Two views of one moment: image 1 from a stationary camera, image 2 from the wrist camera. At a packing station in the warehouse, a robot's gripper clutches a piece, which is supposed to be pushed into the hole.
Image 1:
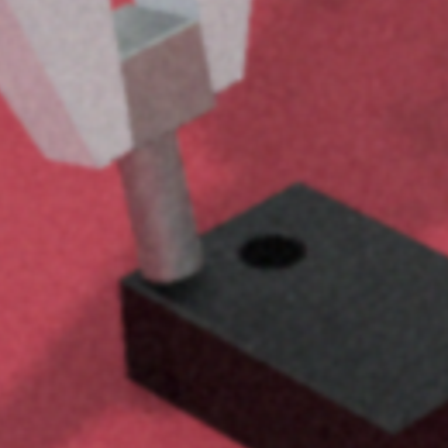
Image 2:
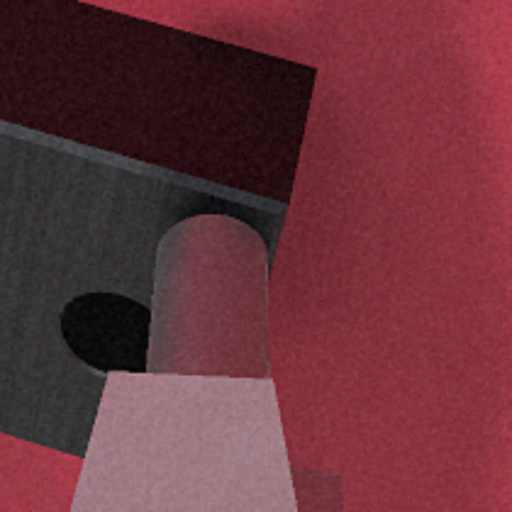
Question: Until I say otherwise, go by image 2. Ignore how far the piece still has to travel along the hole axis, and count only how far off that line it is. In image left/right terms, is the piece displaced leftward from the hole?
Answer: No
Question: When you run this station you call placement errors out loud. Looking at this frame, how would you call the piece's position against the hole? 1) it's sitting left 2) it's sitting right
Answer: 2
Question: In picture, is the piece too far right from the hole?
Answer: Yes
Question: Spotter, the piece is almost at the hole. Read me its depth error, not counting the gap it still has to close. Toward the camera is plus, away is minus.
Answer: +14.1 mm
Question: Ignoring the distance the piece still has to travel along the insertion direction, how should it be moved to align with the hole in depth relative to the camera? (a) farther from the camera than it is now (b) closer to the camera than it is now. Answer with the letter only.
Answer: a
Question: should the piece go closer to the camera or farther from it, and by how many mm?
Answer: farther from the camera, 14.1 mm
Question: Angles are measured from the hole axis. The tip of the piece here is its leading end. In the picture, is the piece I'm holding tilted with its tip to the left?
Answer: Yes
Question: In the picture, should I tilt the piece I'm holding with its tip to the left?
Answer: No
